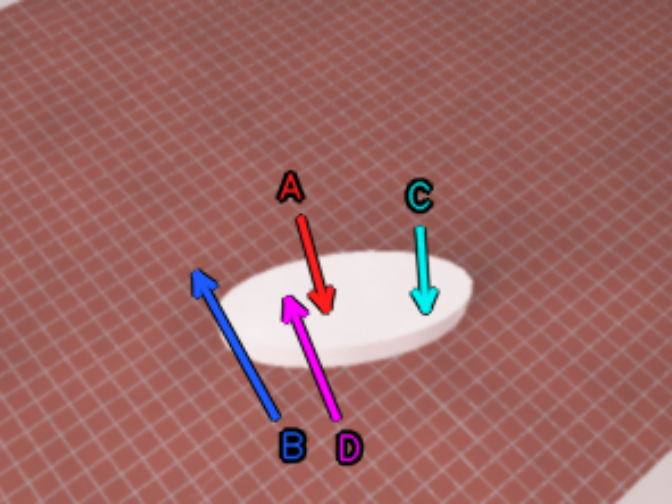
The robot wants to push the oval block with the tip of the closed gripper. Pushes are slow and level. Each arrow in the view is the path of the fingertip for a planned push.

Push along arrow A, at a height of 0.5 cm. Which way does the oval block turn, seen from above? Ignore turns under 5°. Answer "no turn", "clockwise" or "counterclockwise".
counterclockwise
